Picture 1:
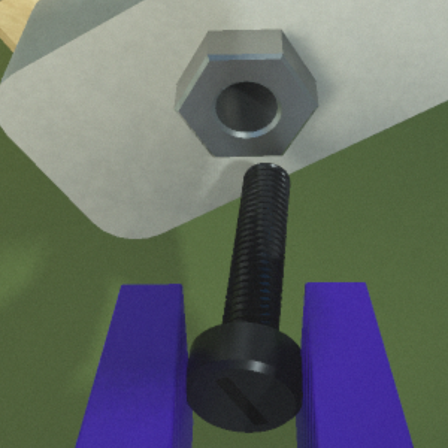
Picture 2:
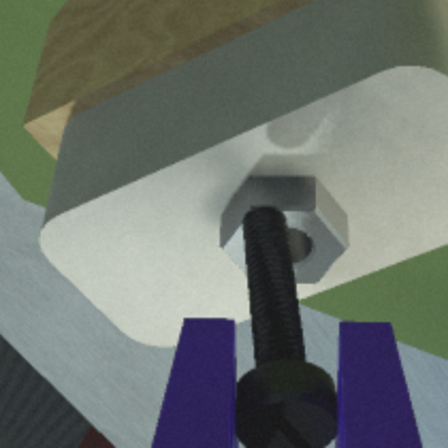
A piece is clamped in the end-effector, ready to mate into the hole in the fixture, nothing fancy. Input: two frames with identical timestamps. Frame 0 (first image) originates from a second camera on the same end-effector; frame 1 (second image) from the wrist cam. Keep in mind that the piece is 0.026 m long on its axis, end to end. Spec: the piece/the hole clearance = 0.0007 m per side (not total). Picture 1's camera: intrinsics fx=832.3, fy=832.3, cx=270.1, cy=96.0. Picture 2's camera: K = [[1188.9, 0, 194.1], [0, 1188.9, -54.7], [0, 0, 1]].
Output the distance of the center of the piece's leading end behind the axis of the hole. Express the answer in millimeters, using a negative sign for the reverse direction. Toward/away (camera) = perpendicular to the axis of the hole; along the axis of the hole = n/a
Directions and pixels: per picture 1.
+7.1
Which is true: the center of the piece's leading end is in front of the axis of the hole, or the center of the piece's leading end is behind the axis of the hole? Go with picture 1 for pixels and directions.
Behind
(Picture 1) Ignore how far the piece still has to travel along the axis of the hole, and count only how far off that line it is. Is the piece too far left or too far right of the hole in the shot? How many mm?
Right, 2.0 mm
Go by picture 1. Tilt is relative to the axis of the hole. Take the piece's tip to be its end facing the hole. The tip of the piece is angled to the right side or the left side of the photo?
It is angled to the right side.
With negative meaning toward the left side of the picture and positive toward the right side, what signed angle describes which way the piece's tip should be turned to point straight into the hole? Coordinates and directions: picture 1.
-6°
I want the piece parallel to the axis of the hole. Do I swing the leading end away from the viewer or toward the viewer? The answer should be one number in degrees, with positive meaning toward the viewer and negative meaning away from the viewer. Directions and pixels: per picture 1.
-2
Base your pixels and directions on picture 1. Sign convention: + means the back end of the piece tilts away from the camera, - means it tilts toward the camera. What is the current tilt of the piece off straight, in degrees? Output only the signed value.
+2
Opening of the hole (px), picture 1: [246, 109]
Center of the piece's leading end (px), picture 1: [267, 179]
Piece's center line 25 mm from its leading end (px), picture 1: [243, 391]
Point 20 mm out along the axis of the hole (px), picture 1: [247, 253]
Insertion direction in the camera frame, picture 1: [-0.03, -0.57, 0.82]
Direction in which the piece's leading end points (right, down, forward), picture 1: [0.07, -0.59, 0.80]
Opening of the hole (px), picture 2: [284, 248]
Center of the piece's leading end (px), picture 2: [264, 220]
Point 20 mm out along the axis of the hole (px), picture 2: [284, 405]
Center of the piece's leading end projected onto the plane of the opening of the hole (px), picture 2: [264, 204]
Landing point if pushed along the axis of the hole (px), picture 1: [266, 164]
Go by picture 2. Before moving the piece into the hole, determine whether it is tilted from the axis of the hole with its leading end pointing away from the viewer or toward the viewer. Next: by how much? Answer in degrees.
Away, 2 degrees
